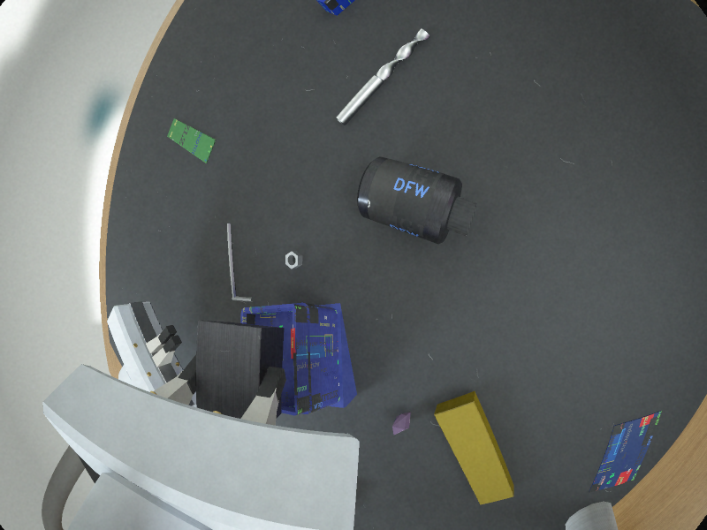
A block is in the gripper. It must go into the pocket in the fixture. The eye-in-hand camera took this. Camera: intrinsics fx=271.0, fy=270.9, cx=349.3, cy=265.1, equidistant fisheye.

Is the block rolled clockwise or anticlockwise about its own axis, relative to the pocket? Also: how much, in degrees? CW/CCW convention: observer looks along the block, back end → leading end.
Clockwise, 5°
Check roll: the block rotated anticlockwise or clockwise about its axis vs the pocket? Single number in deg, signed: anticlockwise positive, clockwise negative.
-5
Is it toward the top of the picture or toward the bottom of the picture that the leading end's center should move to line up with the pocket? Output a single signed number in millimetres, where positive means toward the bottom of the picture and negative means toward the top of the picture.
-6
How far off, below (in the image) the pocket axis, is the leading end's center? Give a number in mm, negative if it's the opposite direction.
6
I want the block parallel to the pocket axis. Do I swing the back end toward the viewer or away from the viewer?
Away
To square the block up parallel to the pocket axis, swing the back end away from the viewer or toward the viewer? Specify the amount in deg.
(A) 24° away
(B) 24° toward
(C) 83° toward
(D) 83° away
A
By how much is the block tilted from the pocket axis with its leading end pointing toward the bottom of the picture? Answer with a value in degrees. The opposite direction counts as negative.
-6
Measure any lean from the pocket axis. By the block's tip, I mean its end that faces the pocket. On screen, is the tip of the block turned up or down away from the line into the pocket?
up
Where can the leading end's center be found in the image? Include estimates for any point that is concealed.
[254, 368]
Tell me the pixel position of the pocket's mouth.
[265, 358]
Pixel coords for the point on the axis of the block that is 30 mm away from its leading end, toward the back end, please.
[233, 375]
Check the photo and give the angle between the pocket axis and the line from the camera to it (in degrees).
45°
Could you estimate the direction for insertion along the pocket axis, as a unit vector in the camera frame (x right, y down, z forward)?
[0.47, 0.22, 0.86]
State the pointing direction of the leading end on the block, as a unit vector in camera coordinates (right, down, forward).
[0.05, 0.22, 0.97]
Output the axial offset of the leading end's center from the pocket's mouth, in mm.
11 mm
